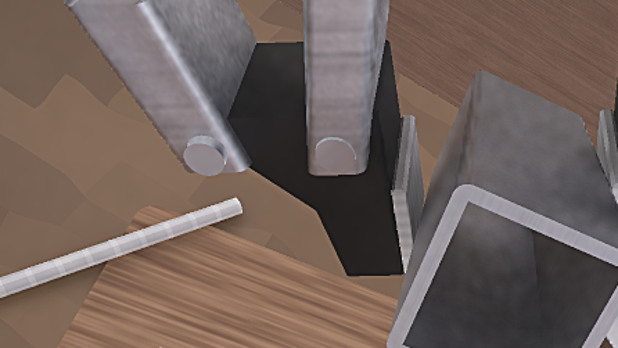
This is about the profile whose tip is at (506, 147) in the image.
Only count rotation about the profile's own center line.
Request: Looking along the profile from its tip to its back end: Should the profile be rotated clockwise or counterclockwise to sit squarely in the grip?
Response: Clockwise
